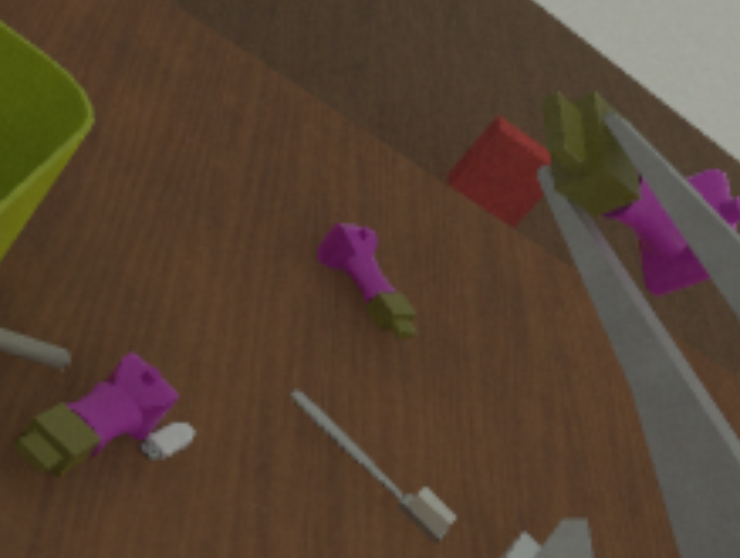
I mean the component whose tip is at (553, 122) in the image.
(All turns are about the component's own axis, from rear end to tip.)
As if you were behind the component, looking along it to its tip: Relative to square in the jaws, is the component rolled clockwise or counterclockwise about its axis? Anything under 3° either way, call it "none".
counterclockwise
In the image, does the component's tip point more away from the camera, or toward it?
toward
